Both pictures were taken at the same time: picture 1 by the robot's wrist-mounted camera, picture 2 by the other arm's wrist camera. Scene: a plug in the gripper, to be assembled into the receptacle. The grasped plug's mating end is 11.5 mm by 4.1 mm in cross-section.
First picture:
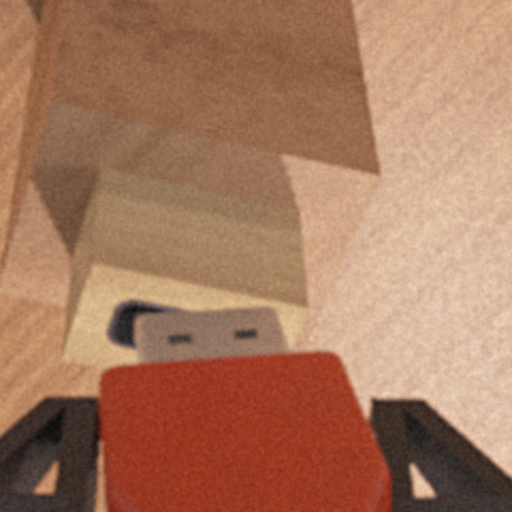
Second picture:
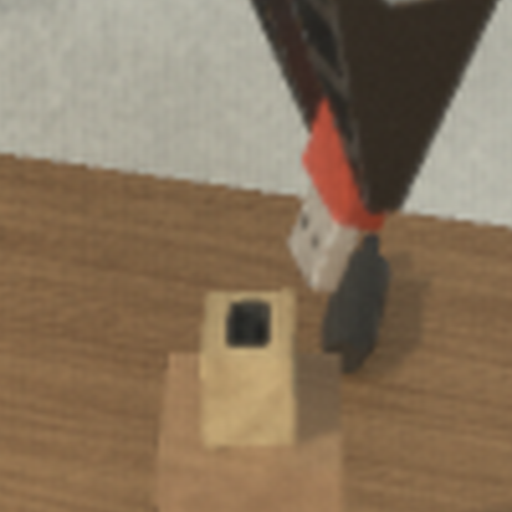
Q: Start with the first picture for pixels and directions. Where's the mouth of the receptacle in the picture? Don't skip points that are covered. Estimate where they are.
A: (183, 334)
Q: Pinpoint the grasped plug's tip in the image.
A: (207, 331)
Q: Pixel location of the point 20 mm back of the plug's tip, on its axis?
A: (236, 460)
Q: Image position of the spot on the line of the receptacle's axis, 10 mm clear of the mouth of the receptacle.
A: (183, 422)
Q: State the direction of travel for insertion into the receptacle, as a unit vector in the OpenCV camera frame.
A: [-0.01, -0.53, 0.85]
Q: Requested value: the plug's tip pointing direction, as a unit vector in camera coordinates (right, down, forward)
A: [-0.10, -0.22, 0.97]
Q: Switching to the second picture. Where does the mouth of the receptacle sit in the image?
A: (248, 324)
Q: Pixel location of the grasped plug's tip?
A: (311, 268)
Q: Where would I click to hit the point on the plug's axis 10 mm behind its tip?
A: (337, 202)
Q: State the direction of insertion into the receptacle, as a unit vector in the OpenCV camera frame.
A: [0.04, 0.86, 0.51]
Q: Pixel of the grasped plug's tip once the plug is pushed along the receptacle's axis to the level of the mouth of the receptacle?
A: (312, 322)
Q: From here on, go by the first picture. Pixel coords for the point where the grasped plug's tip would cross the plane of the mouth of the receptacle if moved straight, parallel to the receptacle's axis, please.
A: (206, 264)
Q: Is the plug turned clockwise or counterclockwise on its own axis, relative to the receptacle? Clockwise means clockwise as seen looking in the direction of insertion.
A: counterclockwise
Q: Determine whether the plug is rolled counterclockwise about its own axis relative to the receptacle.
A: yes
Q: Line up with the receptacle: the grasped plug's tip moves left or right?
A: left
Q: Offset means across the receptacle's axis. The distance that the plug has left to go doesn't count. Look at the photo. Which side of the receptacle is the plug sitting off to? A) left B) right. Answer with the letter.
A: B
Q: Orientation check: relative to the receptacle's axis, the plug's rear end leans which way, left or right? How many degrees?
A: right, 5°
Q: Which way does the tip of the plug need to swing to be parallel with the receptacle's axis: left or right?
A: right
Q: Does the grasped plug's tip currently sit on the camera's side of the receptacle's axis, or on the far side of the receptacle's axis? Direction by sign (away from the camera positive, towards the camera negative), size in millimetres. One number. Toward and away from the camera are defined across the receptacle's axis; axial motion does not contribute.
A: -8
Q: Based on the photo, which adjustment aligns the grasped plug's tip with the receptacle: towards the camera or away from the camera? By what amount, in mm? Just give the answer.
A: away, 8 mm
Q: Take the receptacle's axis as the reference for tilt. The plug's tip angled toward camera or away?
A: away
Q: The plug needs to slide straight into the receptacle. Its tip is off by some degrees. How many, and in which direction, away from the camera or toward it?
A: 19 degrees, away from the camera.
